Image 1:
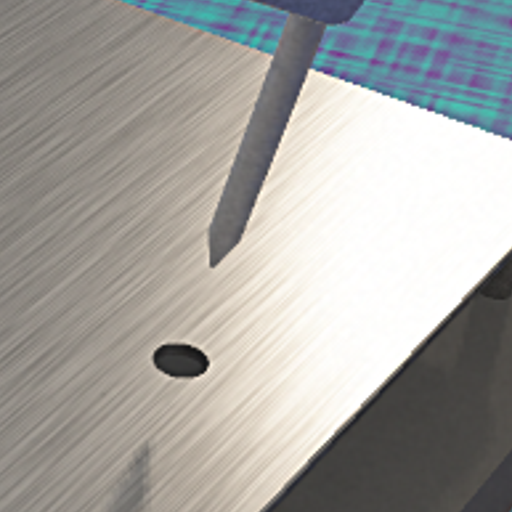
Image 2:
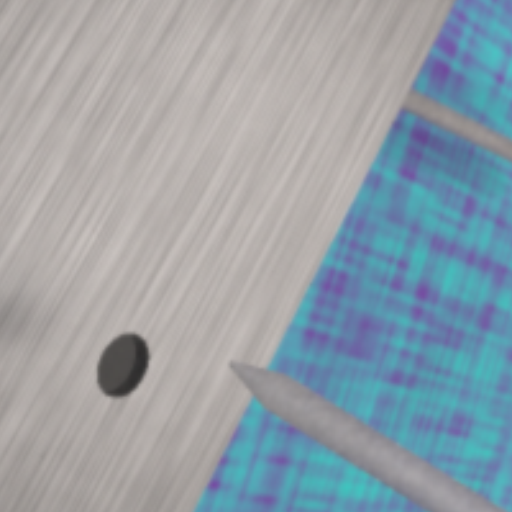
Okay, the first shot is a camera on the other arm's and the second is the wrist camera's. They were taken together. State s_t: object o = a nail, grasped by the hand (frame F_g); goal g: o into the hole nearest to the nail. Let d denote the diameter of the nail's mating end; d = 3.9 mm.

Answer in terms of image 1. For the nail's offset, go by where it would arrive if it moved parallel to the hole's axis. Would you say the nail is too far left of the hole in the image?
No
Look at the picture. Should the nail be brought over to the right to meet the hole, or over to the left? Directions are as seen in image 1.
left
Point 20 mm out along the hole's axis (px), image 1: (205, 227)
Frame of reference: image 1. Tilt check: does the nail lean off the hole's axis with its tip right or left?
Left
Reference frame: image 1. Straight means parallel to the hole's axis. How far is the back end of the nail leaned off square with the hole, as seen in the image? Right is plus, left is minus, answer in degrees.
6.6°
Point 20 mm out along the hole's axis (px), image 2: (271, 419)
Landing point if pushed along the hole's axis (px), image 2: (141, 332)
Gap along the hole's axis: 12.3 mm
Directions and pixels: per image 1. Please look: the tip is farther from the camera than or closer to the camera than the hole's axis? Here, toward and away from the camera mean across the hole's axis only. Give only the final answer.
Farther
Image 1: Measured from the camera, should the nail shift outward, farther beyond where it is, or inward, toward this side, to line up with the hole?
Inward
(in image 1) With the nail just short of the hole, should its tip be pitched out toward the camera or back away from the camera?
Out toward the camera
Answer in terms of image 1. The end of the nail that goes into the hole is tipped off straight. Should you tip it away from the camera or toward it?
toward
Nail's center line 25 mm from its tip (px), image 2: (429, 488)
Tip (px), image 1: (212, 265)
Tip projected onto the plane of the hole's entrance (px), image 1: (196, 345)
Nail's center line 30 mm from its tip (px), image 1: (281, 87)
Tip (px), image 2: (230, 363)
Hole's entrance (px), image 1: (180, 360)
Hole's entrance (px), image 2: (123, 365)
